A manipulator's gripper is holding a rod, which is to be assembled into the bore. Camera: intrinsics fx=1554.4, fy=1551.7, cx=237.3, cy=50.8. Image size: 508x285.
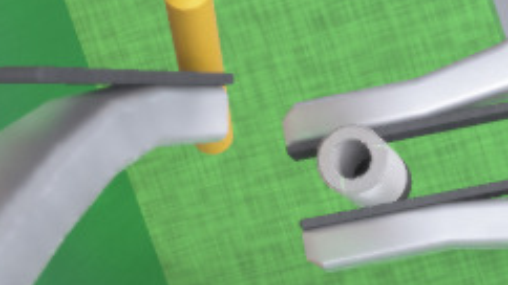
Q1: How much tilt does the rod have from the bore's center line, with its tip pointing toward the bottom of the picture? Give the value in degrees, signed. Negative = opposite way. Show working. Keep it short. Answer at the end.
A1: Tip at (213, 138)
20 mm back along its center line: (197, 51)
If it were straight, that would be at (161, 107)
The difference has a component of 56.3 px toward the top of the picture
At about 9.91 px/mm, that's 56.3 / 9.91 = 5.7 mm
Its rear end leans asin(5.7 / 20) = 17° that way, so its tip points toward the bottom of the picture
Final answer: +17

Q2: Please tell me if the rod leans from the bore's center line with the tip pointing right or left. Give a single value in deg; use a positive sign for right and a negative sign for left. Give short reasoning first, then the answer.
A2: Tip at (213, 138)
20 mm back along its center line: (197, 51)
If it were straight, that would be at (161, 107)
The difference has a component of 32.7 px right
At about 9.75 px/mm, that's 32.7 / 9.75 = 3.4 mm
Its rear end leans asin(3.4 / 20) = 10° that way, so its tip points left
Final answer: -10

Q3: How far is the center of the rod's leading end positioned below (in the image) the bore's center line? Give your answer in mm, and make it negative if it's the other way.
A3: -0.4

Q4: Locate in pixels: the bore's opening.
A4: (351, 158)

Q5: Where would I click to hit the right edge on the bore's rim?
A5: (371, 158)

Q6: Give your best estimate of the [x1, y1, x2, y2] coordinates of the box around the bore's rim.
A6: [331, 139, 371, 178]

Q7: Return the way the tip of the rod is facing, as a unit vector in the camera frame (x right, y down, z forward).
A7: [0.06, 0.48, 0.87]

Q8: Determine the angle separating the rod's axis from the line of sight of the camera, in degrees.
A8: 26°

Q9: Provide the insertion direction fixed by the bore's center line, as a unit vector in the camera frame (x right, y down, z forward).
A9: [0.24, 0.21, 0.95]

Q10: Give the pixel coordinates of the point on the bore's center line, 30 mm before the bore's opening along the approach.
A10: (300, 116)

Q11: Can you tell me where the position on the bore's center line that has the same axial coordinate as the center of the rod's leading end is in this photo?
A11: (325, 137)

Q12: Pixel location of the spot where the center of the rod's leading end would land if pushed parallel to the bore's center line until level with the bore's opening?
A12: (247, 158)

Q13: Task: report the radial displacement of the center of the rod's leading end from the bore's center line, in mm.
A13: 12.7 mm
